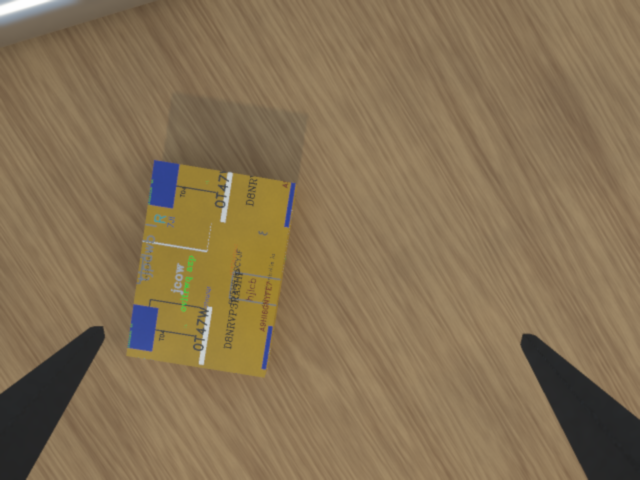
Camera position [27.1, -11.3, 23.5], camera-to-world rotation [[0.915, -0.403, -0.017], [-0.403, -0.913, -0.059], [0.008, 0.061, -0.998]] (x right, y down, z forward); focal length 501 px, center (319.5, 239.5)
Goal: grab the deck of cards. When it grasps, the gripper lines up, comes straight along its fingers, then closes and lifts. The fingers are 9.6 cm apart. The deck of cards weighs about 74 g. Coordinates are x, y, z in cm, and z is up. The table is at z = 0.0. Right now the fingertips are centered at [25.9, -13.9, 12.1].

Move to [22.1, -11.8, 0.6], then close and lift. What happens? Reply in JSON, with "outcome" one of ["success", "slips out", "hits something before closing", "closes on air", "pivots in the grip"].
{"outcome": "success"}
